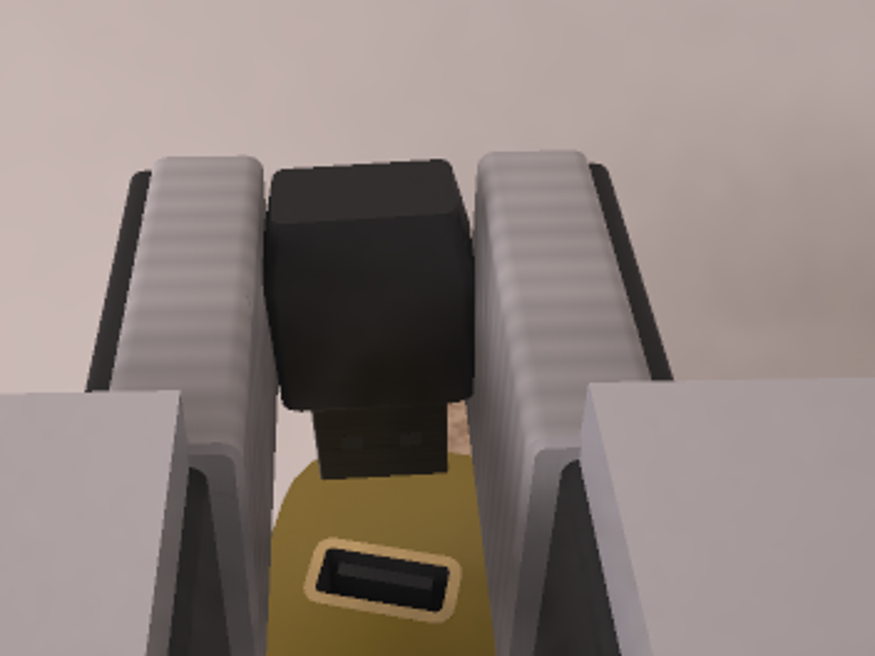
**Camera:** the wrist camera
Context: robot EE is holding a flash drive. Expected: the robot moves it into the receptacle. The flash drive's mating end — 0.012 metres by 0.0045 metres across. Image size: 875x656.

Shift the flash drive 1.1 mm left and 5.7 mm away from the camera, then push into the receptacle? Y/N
No. That move goes the wrong way. Roll the flash drive 15 degrees clockwise, as seen from its tail end. Move the flash drive 1.1 mm left and 5.7 mm towards the camera. Then push it straight in.

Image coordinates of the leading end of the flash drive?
[383, 459]

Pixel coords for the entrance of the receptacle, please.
[382, 579]

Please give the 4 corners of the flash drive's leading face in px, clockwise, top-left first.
[320, 444], [445, 436], [448, 474], [320, 482]

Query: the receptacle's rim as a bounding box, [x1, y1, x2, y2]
[313, 546, 451, 613]

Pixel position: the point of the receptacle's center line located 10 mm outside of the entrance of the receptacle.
[377, 521]

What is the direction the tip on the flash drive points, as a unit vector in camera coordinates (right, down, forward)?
[0.06, 0.69, 0.72]

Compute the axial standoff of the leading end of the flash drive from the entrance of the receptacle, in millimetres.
11.9 mm

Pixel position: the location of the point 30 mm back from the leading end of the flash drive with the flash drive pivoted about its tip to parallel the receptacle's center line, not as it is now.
[364, 222]

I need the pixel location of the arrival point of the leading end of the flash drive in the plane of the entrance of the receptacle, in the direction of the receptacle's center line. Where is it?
[389, 530]
